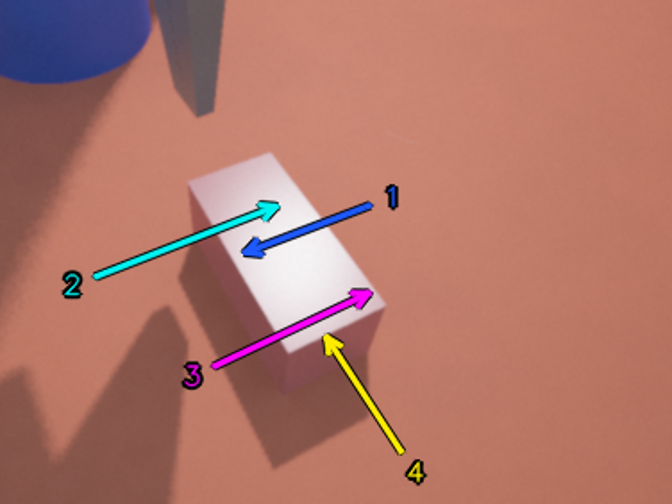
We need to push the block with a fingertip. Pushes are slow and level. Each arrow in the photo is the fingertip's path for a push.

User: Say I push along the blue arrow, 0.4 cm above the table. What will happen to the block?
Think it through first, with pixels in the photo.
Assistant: The push goes from (369, 205) to (245, 252).
In the photo, it goes mostly left.
The center of mass is at (276, 265). Projected to the push's height, it's at (274, 281).
The push's line passes above the center of mass.
Pushing left, above the center of mass, turns it counterclockwise.
Answer: It slides, and turns counterclockwise by about 25° (seen from above).
